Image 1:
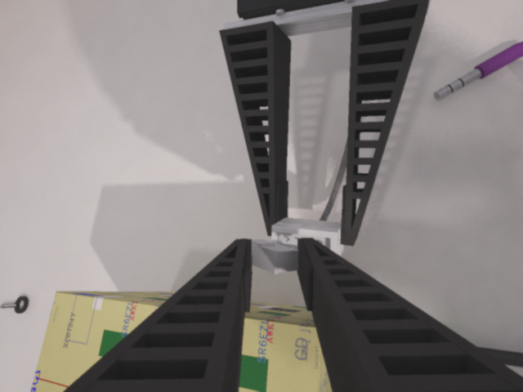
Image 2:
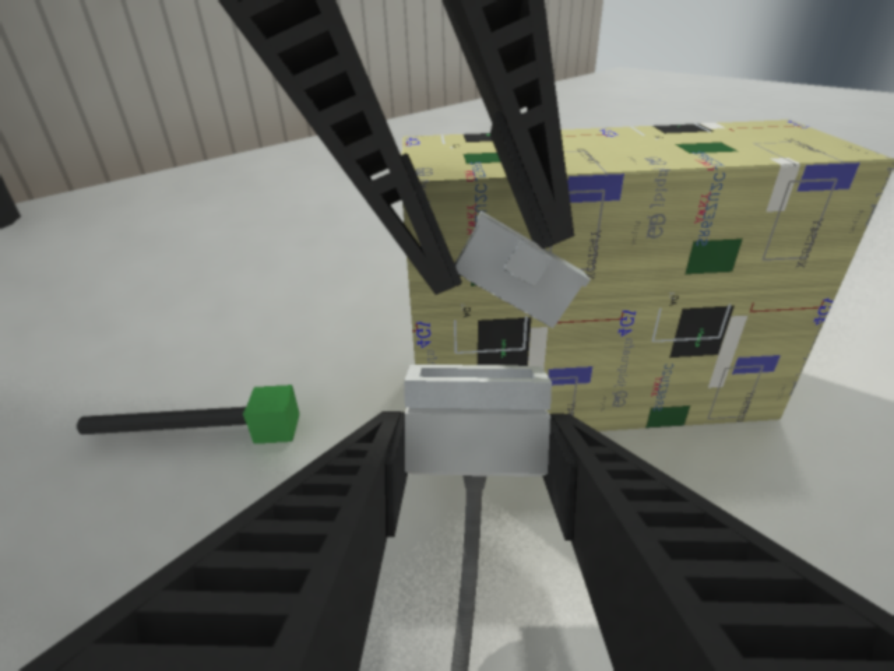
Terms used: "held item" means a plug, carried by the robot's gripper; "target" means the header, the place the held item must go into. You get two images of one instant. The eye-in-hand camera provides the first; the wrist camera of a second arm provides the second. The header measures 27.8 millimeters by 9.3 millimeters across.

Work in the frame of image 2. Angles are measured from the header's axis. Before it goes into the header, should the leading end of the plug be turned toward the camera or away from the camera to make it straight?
toward
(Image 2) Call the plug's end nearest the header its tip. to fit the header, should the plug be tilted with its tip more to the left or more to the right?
right
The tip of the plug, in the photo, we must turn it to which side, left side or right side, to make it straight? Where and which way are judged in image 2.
right
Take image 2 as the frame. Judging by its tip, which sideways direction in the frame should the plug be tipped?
Right
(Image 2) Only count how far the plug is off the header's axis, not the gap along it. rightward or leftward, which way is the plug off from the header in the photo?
rightward
